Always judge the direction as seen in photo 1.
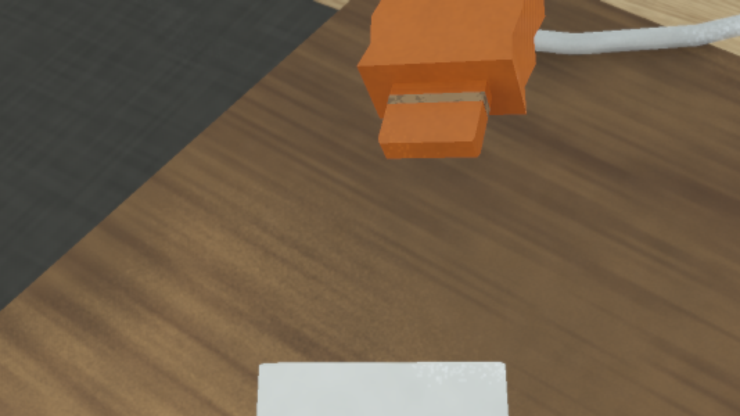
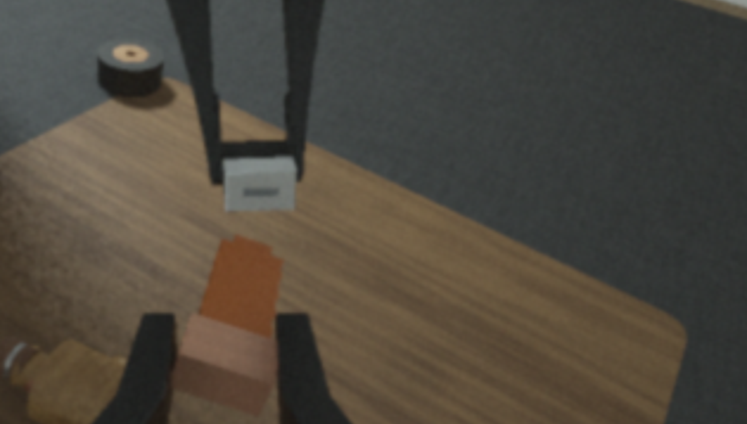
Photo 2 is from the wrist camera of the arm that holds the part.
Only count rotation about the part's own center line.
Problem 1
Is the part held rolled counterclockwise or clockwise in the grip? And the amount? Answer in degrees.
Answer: counterclockwise, 18 degrees
